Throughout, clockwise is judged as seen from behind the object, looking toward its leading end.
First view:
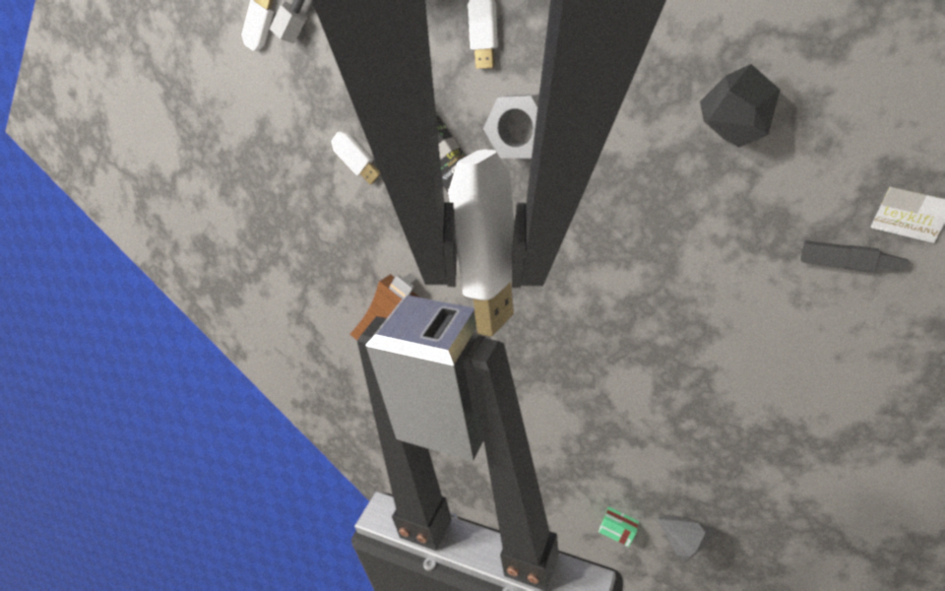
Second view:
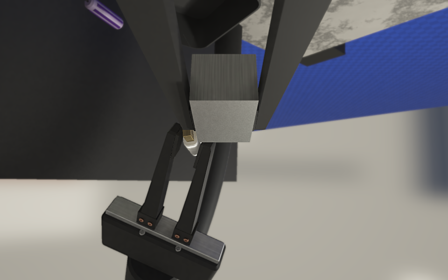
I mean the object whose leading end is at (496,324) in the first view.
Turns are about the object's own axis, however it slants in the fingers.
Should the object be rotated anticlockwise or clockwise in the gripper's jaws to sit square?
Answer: Anticlockwise
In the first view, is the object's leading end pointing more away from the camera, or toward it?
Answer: Away
